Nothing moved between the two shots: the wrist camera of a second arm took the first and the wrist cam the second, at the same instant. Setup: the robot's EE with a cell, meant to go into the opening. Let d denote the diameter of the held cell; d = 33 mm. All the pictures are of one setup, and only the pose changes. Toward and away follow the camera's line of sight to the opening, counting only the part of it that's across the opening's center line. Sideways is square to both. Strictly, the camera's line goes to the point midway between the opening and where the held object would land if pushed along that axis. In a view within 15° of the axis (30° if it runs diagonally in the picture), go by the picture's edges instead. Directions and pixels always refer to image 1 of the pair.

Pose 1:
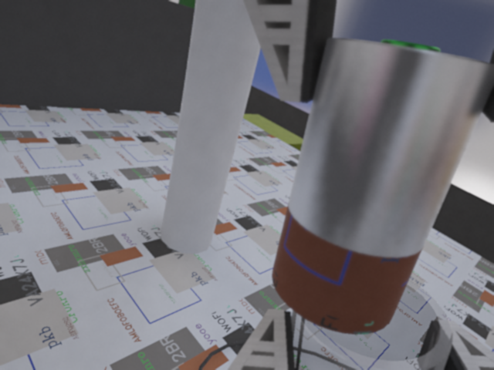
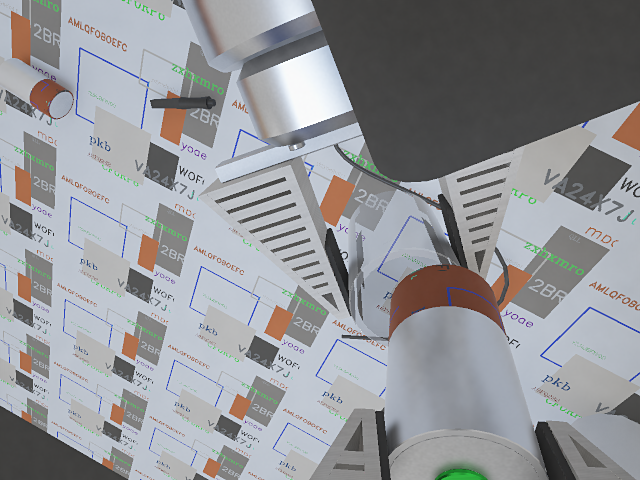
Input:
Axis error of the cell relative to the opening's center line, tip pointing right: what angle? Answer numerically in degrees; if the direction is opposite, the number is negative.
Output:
-7
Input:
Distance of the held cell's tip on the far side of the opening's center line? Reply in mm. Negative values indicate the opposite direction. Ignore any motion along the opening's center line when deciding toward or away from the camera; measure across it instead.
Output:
+0.4
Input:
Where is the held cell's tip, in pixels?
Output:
[330, 287]
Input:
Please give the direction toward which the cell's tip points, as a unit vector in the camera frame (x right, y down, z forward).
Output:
[-0.17, 0.91, 0.39]

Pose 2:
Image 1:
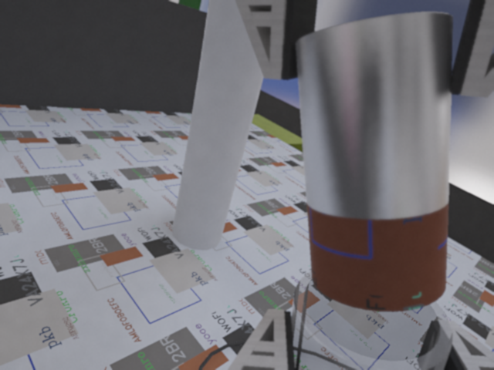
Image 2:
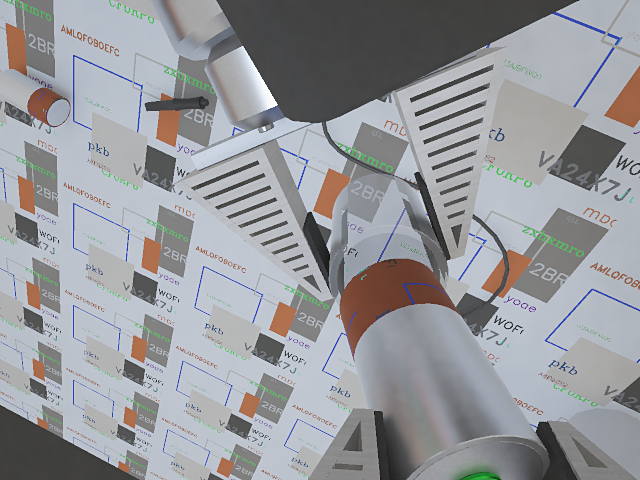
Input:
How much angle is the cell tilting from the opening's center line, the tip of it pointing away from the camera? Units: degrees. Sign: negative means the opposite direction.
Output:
-6
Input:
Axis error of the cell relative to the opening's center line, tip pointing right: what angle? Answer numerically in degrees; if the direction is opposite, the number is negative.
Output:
+11
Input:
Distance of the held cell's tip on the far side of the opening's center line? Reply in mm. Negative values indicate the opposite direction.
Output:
+3.7
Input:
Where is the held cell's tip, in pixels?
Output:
[374, 276]
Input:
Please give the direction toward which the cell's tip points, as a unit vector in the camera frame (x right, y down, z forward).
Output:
[0.10, 0.97, 0.22]

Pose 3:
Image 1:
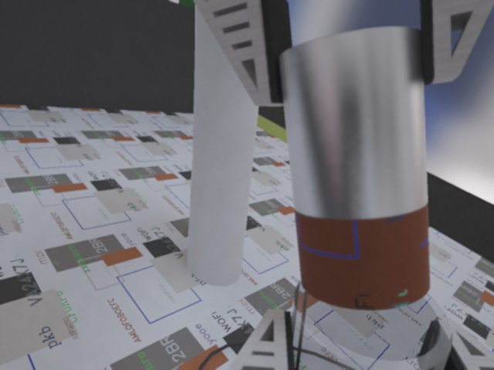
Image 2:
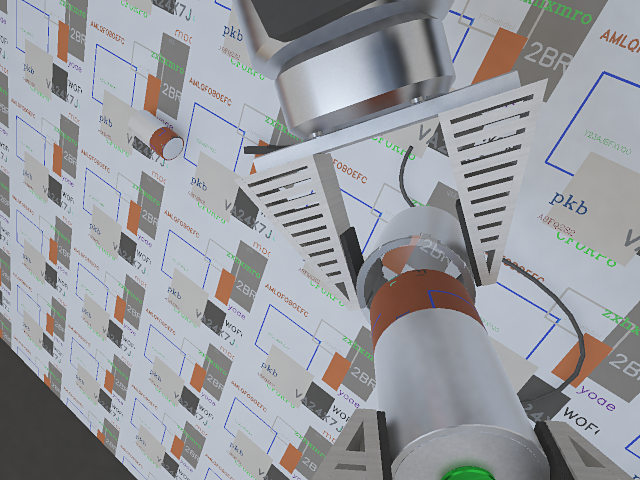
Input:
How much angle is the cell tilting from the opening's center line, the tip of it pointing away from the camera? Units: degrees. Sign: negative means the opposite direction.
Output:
-9
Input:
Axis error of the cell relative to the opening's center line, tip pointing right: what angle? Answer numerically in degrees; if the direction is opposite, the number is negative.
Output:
+13
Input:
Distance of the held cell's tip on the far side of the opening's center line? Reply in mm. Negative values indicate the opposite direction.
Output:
+4.2
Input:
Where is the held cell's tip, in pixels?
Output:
[362, 279]
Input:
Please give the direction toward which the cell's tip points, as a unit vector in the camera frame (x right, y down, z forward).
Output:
[0.12, 0.98, 0.16]

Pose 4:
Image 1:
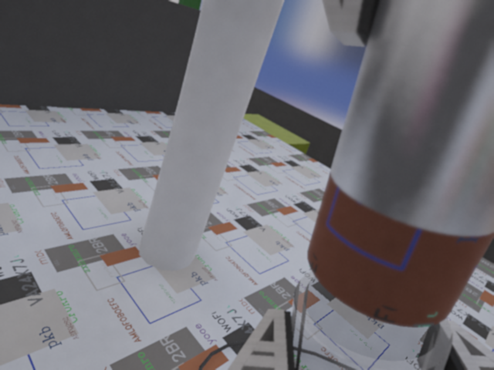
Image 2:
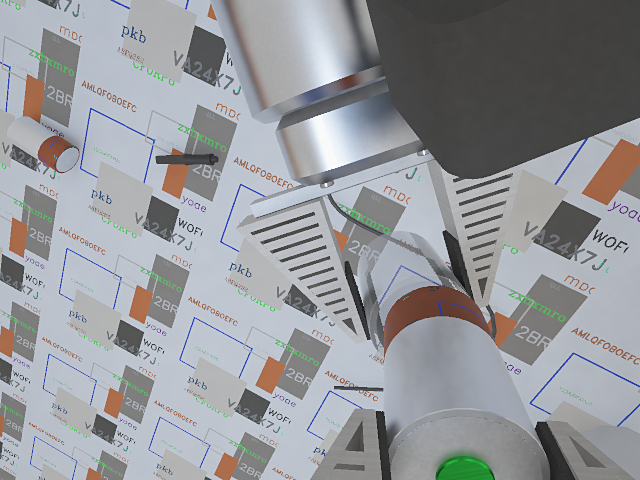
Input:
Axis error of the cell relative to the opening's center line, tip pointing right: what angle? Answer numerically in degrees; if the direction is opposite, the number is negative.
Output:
-8
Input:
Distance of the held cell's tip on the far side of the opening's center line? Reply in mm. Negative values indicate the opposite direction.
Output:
-5.2
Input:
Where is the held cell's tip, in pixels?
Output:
[375, 271]
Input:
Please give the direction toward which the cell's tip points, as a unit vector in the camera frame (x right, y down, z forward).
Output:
[-0.16, 0.89, 0.43]

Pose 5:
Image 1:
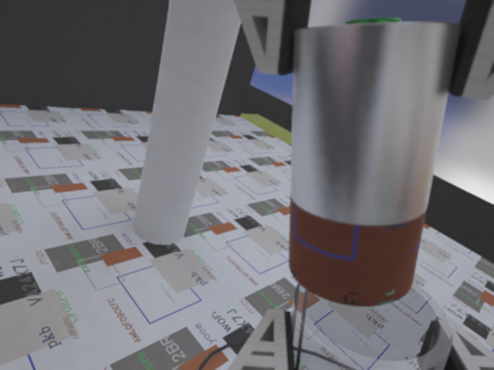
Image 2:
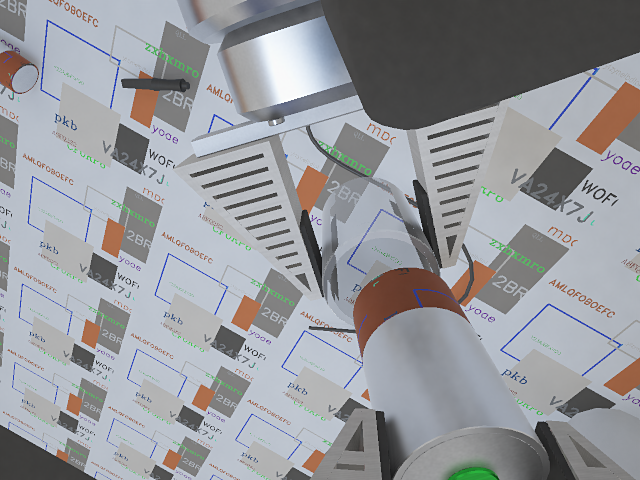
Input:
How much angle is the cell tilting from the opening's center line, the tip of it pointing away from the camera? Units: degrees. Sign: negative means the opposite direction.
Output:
0
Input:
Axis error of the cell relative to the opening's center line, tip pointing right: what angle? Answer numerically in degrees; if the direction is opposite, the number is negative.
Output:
+3
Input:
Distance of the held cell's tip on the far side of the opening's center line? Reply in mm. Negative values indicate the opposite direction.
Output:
+5.9
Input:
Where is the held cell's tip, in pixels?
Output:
[347, 266]
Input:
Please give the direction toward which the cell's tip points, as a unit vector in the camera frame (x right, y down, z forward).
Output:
[0.02, 0.93, 0.36]

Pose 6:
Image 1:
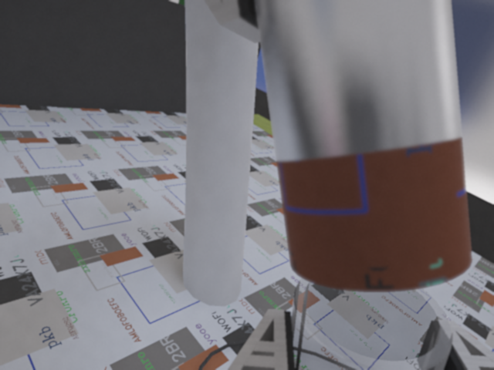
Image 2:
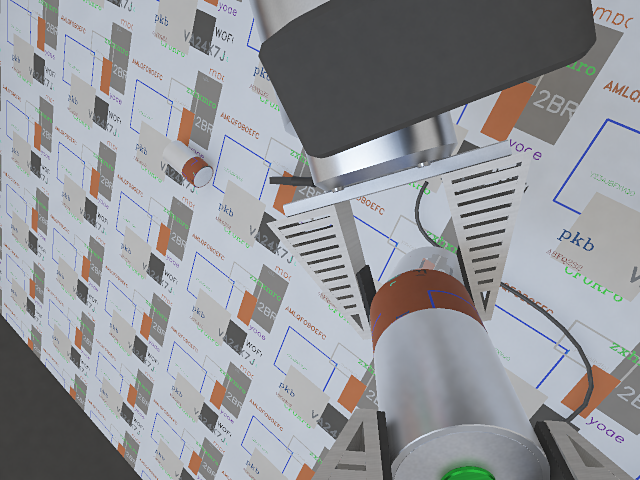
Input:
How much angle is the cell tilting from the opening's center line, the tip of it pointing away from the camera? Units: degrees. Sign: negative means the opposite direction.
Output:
-12
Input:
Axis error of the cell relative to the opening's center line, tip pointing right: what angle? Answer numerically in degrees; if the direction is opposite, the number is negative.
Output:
+16
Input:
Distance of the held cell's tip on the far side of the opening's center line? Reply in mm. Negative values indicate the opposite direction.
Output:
-16.0
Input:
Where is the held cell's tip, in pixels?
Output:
[373, 258]
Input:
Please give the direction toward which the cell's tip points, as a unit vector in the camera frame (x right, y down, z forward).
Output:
[0.14, 0.99, 0.10]
